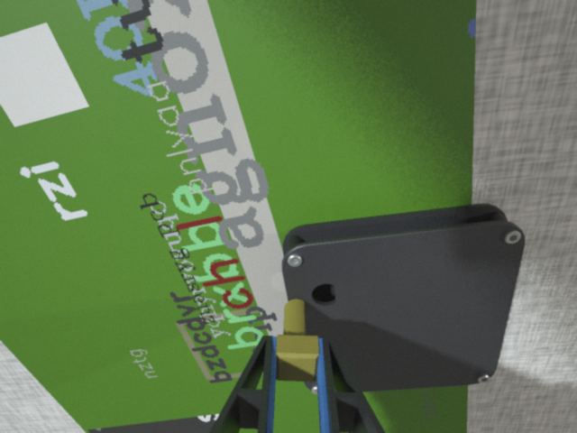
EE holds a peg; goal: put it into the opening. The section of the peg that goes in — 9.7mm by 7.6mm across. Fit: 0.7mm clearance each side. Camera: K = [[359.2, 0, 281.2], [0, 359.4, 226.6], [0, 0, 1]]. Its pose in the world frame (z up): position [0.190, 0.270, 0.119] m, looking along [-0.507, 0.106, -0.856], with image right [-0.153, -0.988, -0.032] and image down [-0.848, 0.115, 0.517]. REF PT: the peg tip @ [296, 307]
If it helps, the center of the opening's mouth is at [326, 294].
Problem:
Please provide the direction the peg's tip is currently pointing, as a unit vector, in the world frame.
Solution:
[0.00, 0.00, -1.00]
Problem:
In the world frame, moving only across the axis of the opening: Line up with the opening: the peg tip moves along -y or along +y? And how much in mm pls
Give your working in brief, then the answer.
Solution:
Move right ≈ 11.6 mm, along [-0.07, -1.00, 0.00]
Move farther from the camera ≈ -5.7 mm, along [-1.00, 0.07, 0.00]
y: 11.6 × -1.0 + -5.7 × 0.07 = -12.0 mm
Final answer: 12.0 mm -y
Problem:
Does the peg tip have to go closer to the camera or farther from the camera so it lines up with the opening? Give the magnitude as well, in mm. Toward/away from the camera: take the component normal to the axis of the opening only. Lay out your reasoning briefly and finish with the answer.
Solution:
Tip at [296, 307], opening at [326, 294]
Gap along the axis ≈ 0.2 mm
Pushed straight in, it lands at [296, 307]
Its miss has a component of 11.0 px farther from the camera
Scale that way ≈ 1.94 px/mm
Offset = 11.0 / 1.94 = 5.7 mm
Final answer: 5.7 mm closer
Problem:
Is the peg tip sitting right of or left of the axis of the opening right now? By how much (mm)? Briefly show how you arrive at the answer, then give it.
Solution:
Tip at [296, 307], opening at [326, 294]
Gap along the axis ≈ 0.2 mm
Pushed straight in, it lands at [296, 307]
Its miss has a component of 30.2 px left
Scale that way ≈ 2.59 px/mm
Offset = 30.2 / 2.59 = 11.7 mm
Final answer: 11.7 mm left
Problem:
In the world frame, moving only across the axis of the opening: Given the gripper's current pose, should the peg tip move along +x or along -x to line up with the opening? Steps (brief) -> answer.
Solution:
Move right ≈ 11.6 mm, along [-0.07, -1.00, 0.00]
Move farther from the camera ≈ -5.7 mm, along [-1.00, 0.07, 0.00]
x: 11.6 × -0.07 + -5.7 × -1.0 = 4.9 mm
Final answer: +x
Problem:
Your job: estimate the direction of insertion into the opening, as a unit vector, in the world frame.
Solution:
[0.00, 0.00, -1.00]
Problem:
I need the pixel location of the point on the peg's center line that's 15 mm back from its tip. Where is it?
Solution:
[296, 337]
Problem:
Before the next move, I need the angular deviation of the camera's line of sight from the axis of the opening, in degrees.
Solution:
42
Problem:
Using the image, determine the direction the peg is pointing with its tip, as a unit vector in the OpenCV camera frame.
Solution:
[0.03, -0.52, 0.86]
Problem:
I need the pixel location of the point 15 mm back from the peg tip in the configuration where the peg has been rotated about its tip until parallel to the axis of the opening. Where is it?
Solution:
[296, 337]
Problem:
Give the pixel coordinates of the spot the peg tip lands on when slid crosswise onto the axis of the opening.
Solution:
[326, 295]
